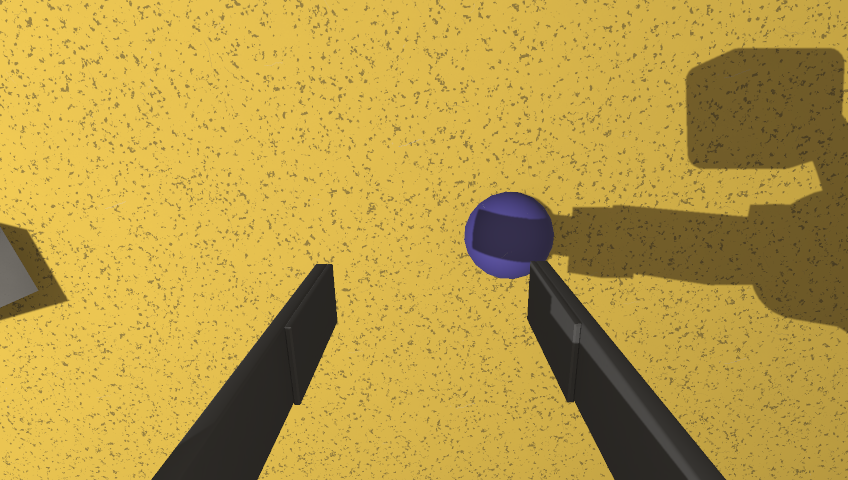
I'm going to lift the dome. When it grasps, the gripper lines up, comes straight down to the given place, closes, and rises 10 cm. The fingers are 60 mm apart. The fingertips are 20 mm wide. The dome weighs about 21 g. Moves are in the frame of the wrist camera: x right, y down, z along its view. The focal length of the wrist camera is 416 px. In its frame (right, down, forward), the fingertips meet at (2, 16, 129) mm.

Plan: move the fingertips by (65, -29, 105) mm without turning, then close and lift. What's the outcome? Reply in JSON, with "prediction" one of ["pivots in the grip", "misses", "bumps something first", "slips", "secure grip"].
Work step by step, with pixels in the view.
Open fingertips: (490, 217) and (597, 216)
Their height above the table: 7 mm
Way in: a finger hits the dome at (492, 241).
Answer: {"prediction": "bumps something first"}

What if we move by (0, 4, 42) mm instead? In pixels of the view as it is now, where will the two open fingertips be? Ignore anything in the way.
(357, 288) and (502, 286)

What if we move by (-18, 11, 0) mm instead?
(278, 327) and (471, 324)
